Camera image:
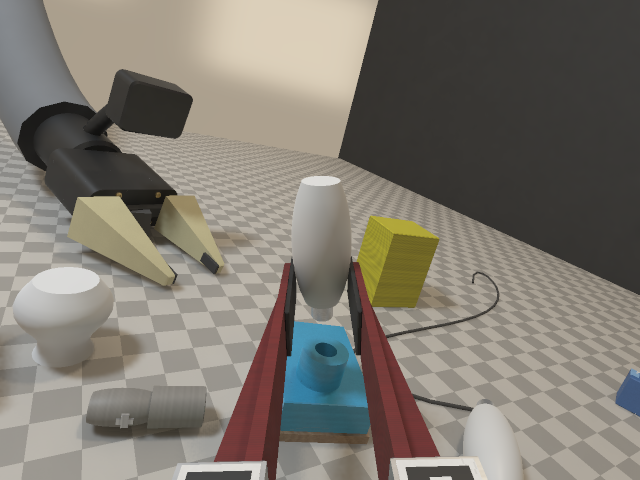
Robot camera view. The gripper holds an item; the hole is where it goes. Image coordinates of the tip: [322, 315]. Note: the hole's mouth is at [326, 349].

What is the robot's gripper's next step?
Swing the item's top 13.4 deg right and 6.5 deg farther from the camera, pivoting on its tip. Move the item 5.9 mm right and 4.5 mm farther from the camera. Then guide it straight in.
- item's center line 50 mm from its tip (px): [321, 209]
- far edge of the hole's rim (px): [327, 343]
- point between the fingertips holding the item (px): [321, 274]
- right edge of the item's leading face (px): [332, 316]
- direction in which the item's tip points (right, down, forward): [0.01, 0.92, 0.38]
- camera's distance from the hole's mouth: 19.3 cm
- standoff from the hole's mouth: 19.3 mm
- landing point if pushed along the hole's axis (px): [312, 351]
